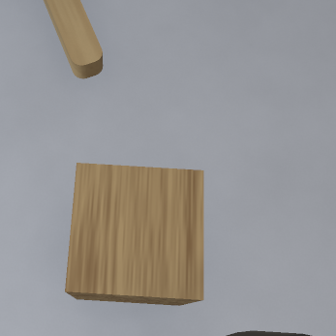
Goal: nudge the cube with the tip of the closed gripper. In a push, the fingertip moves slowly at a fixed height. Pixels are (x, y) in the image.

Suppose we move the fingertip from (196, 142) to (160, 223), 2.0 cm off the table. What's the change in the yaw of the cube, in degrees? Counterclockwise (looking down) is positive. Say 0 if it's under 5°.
-11
